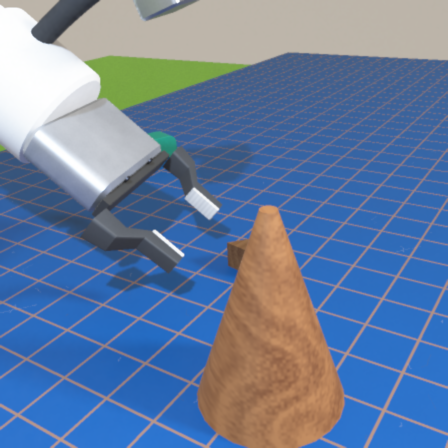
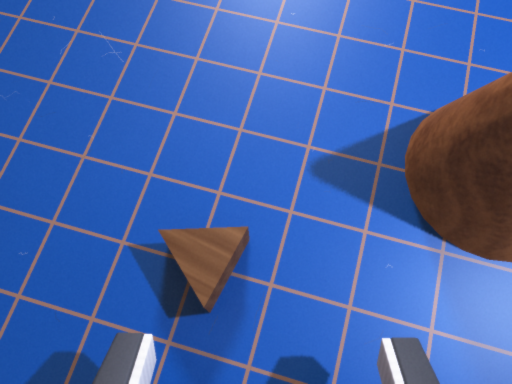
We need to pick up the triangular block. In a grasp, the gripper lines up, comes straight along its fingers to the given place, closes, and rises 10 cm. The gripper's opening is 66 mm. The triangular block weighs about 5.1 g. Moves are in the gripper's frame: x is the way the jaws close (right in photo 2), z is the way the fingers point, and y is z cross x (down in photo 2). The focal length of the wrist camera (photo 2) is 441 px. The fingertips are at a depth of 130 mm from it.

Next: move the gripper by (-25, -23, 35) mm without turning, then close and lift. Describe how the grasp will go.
The fingers miss it, and close on air.

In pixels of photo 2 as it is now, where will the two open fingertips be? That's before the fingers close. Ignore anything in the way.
(98, 214) and (291, 217)

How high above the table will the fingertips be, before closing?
28 mm

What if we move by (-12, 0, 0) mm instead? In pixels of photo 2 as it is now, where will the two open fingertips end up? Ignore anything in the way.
(115, 345) and (338, 349)

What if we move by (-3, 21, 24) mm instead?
(167, 334) and (347, 337)
